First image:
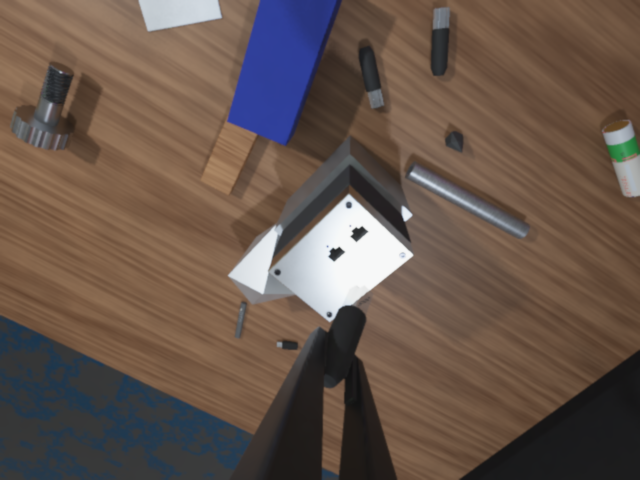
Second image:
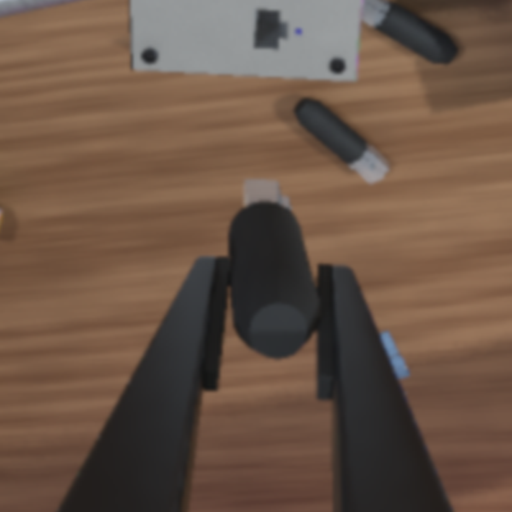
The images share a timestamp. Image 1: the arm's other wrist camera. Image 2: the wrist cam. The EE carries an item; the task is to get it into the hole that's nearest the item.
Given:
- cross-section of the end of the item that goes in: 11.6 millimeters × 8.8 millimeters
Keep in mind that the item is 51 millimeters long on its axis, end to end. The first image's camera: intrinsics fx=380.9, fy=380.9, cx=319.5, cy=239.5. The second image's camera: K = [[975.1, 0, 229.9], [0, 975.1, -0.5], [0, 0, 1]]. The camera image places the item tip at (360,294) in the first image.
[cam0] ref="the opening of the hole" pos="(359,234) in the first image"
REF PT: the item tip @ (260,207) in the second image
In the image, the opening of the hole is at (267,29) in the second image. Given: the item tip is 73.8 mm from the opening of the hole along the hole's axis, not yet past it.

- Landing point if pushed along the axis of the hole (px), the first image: (358,231)

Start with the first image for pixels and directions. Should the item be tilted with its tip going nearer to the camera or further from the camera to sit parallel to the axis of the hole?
Further

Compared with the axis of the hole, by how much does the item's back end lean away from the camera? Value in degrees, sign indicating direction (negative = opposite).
+8
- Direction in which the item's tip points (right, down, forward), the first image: [0.35, -0.55, 0.76]
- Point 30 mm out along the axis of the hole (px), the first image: (360,255)
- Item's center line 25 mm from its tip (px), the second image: (267,258)
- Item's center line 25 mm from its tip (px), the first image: (345,331)

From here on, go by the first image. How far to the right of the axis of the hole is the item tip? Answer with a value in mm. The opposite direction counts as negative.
-0.4

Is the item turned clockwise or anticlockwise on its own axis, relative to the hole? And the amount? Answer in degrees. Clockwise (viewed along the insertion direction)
0 deg
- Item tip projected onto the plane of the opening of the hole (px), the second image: (274,33)

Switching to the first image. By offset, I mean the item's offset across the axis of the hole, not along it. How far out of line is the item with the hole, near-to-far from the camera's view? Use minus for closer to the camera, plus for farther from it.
-2.2 mm

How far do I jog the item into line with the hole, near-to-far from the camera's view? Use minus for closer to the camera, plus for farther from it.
+2.2 mm

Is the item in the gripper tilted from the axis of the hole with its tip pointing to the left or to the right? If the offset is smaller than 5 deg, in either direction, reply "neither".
Right

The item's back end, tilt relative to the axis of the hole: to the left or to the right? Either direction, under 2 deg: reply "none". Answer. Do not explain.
Left

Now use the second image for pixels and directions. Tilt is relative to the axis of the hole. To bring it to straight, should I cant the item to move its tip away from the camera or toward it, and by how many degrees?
Tip toward the camera, 18°

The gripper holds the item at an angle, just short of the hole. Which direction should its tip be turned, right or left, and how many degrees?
Right, 4 degrees

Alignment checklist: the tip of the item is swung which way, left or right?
left
